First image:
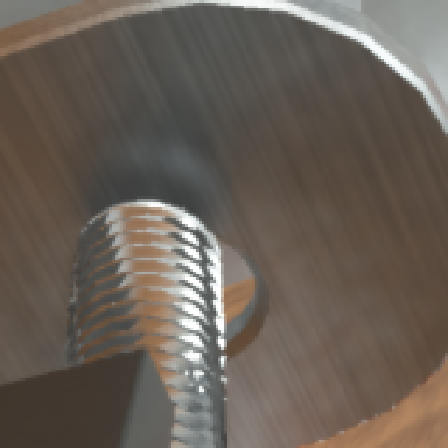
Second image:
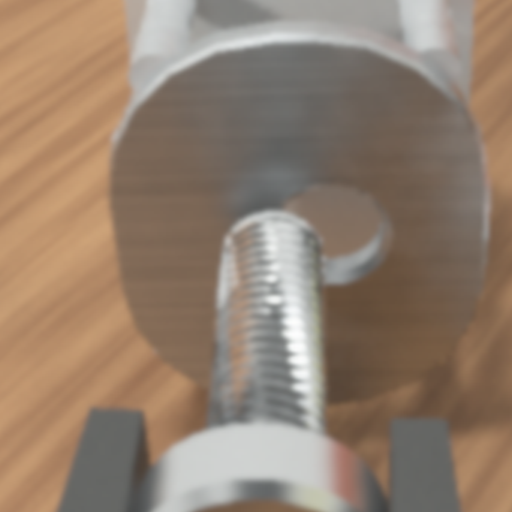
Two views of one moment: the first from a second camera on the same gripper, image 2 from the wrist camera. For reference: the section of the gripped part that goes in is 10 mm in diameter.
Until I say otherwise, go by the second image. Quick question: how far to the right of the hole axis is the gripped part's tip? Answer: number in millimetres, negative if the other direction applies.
-5.6
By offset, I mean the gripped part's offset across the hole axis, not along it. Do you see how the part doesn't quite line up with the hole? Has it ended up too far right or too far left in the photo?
It's ended up too far left.
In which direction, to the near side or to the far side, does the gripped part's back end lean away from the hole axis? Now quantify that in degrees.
2.4° to the near side
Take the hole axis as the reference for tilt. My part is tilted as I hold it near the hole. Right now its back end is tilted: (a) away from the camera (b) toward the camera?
b
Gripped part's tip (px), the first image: [147, 259]
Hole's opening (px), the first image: [180, 300]
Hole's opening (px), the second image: [330, 235]
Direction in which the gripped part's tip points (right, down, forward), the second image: [-0.07, -0.52, 0.85]
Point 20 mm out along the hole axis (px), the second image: [333, 370]
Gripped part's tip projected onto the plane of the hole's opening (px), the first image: [149, 237]
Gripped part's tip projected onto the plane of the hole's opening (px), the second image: [274, 235]
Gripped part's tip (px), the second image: [273, 251]
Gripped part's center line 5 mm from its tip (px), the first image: [146, 302]
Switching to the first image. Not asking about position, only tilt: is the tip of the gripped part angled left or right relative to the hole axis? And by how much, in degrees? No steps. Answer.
2.2° left
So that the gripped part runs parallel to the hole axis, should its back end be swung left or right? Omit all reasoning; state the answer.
Left
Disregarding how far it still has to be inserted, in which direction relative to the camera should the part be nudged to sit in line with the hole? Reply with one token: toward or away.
away
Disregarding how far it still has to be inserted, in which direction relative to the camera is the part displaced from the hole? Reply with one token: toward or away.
toward
